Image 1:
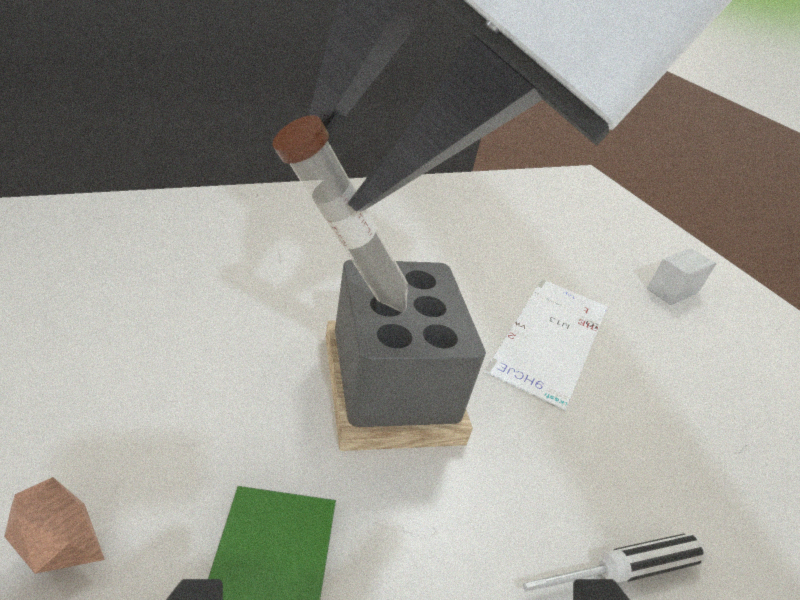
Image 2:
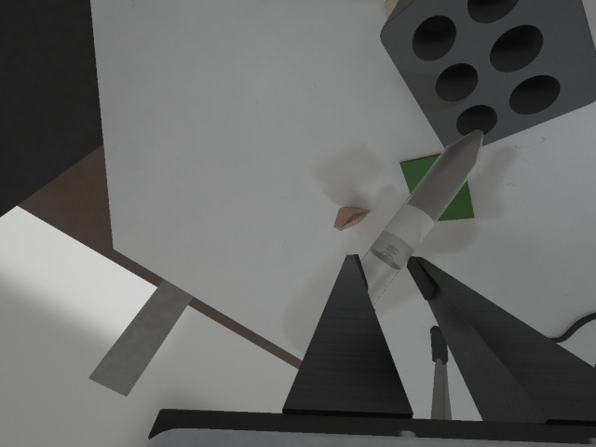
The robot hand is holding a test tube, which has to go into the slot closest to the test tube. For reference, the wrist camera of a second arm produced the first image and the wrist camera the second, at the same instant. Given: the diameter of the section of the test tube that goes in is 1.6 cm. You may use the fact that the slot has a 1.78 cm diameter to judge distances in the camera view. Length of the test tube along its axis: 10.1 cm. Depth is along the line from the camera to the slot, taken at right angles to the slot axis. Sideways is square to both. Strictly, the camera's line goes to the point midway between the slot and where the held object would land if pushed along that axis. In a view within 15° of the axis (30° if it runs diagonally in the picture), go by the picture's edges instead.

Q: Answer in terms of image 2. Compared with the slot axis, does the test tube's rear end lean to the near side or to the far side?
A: Far side
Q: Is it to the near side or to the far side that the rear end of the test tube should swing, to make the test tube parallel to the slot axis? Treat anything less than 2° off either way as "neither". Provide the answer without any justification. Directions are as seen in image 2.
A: Near side
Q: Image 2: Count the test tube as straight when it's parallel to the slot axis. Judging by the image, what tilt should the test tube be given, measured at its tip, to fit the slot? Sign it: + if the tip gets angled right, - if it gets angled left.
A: -30°
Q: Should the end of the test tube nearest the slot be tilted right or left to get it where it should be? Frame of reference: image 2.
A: left
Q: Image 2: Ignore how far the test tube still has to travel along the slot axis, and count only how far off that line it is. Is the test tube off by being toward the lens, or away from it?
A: Toward the lens, 2.7 mm.
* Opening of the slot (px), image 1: [394, 335]
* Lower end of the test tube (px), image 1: [402, 308]
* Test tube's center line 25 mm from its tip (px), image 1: [382, 274]
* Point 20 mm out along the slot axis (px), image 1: [401, 303]
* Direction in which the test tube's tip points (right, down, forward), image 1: [0.37, 0.61, 0.70]
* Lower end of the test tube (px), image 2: [478, 132]
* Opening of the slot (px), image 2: [476, 122]
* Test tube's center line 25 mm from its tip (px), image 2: [448, 173]
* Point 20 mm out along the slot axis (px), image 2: [476, 143]
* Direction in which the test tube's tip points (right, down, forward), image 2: [0.62, -0.78, 0.09]
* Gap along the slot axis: 15.3 mm
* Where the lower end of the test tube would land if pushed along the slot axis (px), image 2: [478, 116]
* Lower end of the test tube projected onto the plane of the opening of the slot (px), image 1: [397, 332]
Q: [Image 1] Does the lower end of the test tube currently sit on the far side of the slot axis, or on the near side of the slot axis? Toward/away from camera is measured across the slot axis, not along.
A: Far side
